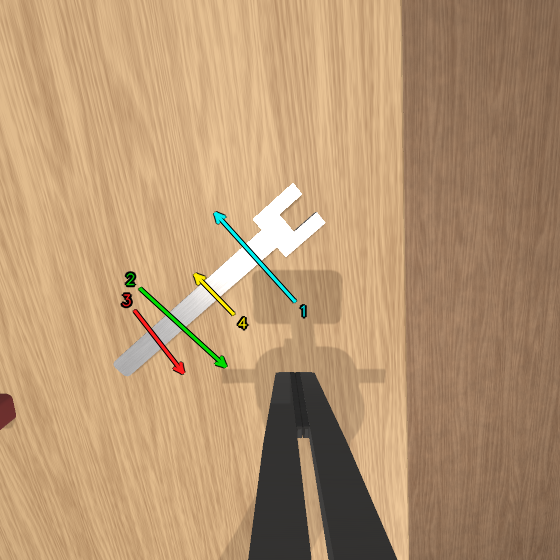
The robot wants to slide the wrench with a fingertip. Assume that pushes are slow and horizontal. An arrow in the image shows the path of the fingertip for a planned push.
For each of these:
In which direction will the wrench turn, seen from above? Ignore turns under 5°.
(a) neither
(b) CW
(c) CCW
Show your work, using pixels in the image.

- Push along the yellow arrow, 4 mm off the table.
Center of mass: [218, 282]
Path: [233, 313] to [195, 275]
Looking along the push, its line passes 10 mm left of the center of mass.
Pushing on the left turns it clockwise.
Answer: b
